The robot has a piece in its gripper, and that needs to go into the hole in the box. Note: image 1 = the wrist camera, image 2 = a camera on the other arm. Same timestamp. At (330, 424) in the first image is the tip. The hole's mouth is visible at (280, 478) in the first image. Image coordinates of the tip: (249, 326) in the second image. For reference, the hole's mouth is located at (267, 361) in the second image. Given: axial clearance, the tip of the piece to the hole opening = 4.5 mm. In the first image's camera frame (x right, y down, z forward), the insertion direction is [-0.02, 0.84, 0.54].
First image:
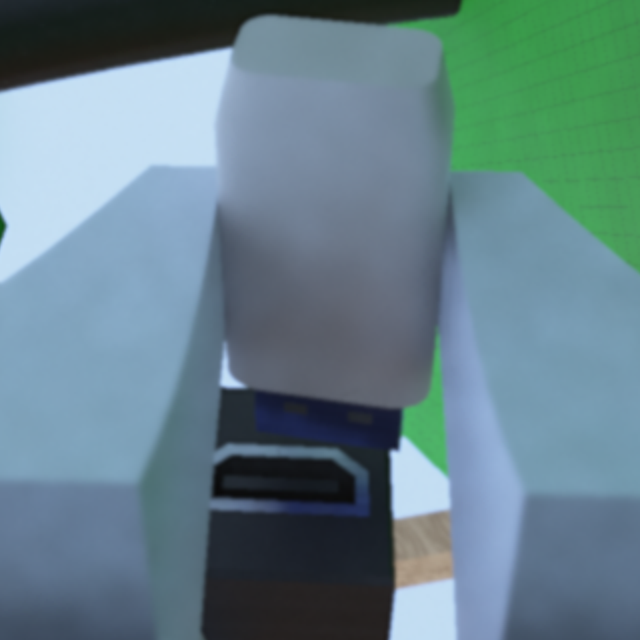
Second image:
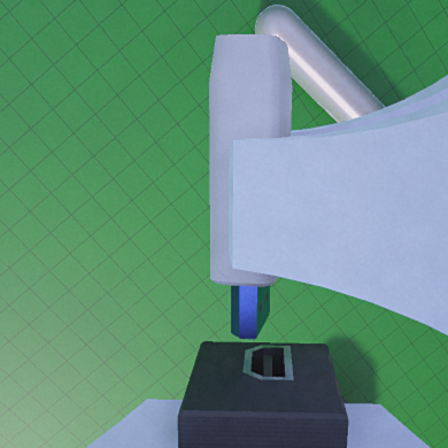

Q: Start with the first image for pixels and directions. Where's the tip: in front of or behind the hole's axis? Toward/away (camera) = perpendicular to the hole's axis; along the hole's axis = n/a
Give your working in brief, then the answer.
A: The first image: tip at (330, 424), hole at (280, 478)
The second image: tip at (249, 326), hole at (267, 361)
Let g be the gap along the axis, d the offset away from the first image's camera, and s the offset to the right in the first image
s ≈ 4.7 mm
In the first image it looks 5.1 mm out along the axis: 0.61 g + 0.79 d - 0.02 s = 5.1
In the second image it looks 5.7 mm out along the axis: 0.95 g + 0.32 s = 5.7
Solving: g = 4.4 mm, d = 3.2 mm
Final answer: behind

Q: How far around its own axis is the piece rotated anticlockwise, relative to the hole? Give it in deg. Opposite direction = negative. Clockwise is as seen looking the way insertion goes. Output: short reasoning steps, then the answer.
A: Across its tip, its midline runs from (260, 414) to (402, 435)
Matched to the hole, that would run from (259, 422) to (402, 426)
So it's rolled about 8° clockwise
Final answer: -8

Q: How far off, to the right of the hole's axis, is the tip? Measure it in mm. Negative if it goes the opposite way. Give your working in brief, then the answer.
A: Tip at (330, 424), hole at (280, 478)
Gap along the axis ≈ 4.5 mm
Pushed straight in, it lands at (329, 454)
Its miss has a component of 47.7 px to the right
Scale that way ≈ 10.12 px/mm
Offset = 47.7 / 10.12 = 4.7 mm
Final answer: 4.7

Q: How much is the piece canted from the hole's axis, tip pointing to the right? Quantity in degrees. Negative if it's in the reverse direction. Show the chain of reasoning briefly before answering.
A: Tip at (330, 424)
30 mm back along its center line: (334, 184)
If it were straight, that would be at (343, 184)
The difference has a component of 9.0 px to the left
At about 11.9 px/mm, that's 9.0 / 11.9 = 0.8 mm
Its back end leans asin(0.8 / 30) = 2° that way, so its tip points to the right
Final answer: 2

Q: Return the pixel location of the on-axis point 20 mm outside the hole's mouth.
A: (283, 332)

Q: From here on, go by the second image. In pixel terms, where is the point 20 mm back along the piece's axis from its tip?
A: (251, 203)

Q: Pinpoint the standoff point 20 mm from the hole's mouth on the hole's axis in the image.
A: (270, 236)

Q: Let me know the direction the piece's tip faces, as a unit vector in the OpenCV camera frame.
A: [-0.01, 0.95, 0.32]

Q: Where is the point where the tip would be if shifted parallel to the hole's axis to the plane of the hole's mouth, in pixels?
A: (249, 352)

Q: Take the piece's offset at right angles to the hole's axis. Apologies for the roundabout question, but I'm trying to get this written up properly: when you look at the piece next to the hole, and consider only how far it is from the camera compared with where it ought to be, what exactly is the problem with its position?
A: It's too far from the camera

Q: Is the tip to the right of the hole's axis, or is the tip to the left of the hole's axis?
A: left

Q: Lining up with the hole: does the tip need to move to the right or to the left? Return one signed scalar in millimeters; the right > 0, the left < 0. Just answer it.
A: 3.0
